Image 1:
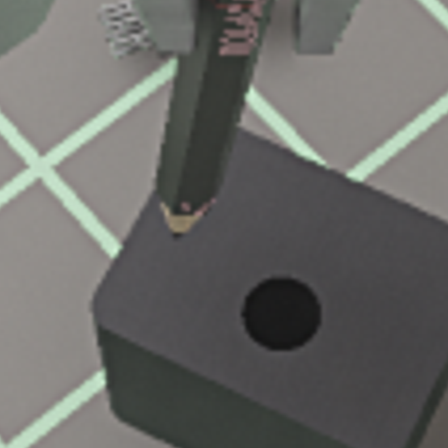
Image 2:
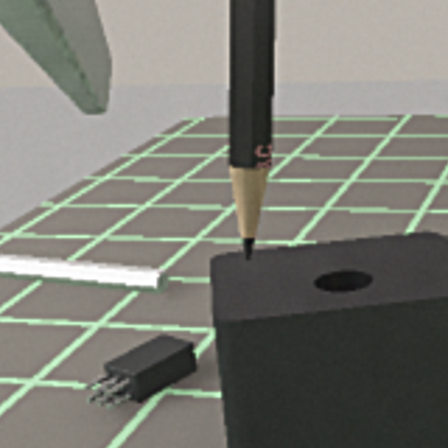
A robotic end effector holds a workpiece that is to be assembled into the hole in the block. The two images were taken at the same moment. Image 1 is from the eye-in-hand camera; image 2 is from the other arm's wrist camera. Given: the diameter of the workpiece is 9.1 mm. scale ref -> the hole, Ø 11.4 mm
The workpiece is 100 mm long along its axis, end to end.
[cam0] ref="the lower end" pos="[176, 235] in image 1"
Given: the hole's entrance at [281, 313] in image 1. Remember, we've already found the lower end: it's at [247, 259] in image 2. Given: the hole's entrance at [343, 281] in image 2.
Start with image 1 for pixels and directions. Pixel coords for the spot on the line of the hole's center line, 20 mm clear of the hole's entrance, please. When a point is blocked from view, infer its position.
[285, 262]
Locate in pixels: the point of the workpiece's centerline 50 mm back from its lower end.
[210, 91]
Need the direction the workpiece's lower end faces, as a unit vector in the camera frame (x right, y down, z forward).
[-0.11, 0.34, 0.94]
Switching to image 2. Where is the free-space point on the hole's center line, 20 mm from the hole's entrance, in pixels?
[336, 181]
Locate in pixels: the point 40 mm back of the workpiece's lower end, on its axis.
[251, 49]
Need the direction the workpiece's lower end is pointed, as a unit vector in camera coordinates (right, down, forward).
[-0.04, 0.96, 0.29]
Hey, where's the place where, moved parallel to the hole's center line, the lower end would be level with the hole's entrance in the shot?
[250, 287]
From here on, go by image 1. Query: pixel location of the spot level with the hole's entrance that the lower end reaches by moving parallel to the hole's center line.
[177, 250]
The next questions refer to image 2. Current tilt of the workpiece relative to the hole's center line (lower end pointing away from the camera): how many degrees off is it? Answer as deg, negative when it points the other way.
-1
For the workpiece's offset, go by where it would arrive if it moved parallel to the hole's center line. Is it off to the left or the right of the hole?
left
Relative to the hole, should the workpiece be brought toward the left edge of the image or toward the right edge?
It should be brought toward the right edge.
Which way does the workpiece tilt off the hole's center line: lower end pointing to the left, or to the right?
Left
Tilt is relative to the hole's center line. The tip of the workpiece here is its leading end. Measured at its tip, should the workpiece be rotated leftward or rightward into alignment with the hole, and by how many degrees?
Rightward, 6°
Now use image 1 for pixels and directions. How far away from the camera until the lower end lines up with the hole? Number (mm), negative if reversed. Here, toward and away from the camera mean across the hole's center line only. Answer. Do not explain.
-9.7
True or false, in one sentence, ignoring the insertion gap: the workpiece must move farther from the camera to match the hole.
False, it must not move farther from the camera.
